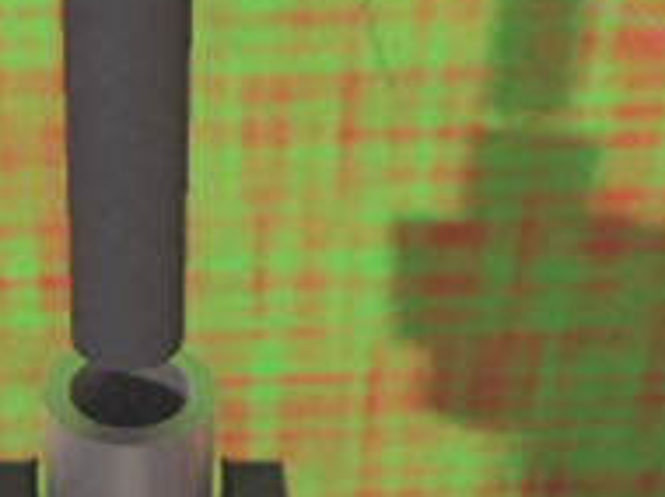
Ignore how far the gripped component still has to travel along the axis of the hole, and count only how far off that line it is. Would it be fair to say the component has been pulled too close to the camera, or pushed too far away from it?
pushed

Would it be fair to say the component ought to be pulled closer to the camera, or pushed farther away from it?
pulled
